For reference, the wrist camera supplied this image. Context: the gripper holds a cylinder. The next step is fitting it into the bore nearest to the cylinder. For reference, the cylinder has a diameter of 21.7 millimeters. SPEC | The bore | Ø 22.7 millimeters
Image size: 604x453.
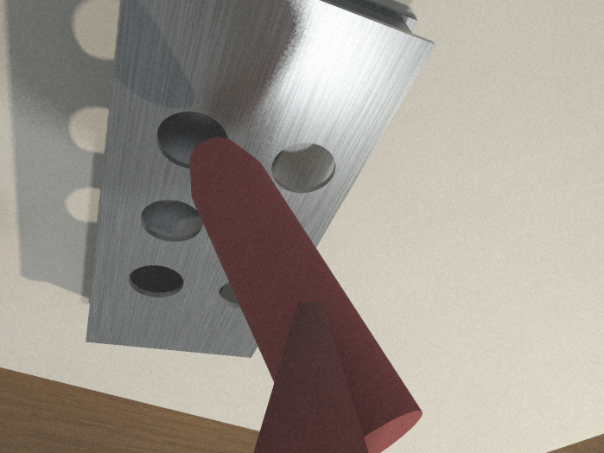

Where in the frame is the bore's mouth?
(192, 141)
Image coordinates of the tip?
(214, 158)
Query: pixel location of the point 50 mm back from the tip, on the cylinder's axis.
(284, 287)
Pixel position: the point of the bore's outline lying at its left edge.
(156, 135)
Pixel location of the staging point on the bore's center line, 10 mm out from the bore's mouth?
(189, 161)
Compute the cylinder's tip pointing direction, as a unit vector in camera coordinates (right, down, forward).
[-0.46, -0.64, 0.62]
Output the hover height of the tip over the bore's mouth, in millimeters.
12.5 mm
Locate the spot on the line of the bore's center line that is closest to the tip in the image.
(188, 166)
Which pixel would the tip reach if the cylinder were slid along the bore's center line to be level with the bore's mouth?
(217, 134)
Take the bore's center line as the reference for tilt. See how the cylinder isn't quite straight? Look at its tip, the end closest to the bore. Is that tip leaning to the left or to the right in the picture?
Left
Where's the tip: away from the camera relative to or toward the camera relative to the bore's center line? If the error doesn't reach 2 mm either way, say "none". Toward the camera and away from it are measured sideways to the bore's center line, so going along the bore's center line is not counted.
Toward
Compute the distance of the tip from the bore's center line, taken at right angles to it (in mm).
8.5 mm
